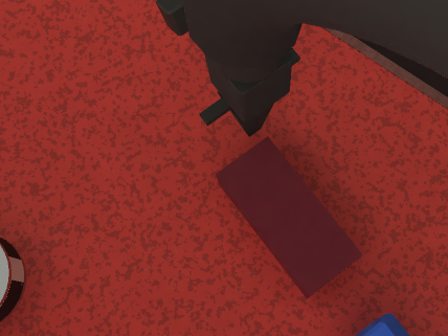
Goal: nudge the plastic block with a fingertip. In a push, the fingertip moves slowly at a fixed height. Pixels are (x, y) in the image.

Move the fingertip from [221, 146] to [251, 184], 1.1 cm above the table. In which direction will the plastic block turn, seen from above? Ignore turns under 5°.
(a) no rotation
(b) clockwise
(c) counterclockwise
a
